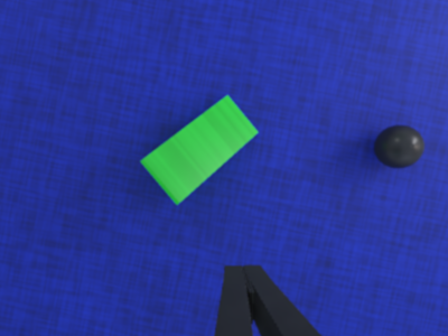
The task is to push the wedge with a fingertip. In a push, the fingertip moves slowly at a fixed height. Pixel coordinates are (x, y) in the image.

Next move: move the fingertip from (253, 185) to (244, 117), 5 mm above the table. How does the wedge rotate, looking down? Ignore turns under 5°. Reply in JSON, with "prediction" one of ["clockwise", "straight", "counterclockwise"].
{"prediction": "counterclockwise"}

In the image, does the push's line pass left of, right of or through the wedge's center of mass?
Right of it

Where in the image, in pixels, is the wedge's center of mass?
(191, 156)
